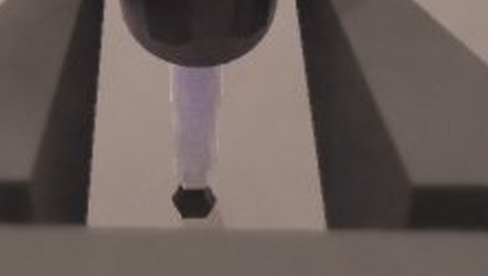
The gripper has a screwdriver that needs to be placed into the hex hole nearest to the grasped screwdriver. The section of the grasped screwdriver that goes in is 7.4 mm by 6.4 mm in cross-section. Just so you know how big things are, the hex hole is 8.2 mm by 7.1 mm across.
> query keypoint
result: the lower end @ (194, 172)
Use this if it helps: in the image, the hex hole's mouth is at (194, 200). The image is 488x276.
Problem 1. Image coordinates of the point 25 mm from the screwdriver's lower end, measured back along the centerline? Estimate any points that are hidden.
(195, 122)
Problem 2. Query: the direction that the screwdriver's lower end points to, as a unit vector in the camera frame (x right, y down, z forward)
[0.08, 0.49, 0.87]
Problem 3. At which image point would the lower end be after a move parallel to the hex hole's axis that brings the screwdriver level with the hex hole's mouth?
(193, 187)
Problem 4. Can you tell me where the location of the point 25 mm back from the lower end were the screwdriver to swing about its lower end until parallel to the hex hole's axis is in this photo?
(195, 122)
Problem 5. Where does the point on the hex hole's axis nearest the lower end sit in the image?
(194, 185)
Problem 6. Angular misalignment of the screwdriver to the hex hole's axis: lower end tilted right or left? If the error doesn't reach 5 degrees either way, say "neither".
neither
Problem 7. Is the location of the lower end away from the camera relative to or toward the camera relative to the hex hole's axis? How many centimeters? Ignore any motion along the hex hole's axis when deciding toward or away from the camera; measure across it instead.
0.25 cm away
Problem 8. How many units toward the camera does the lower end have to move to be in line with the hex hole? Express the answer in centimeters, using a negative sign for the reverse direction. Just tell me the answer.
+0.25
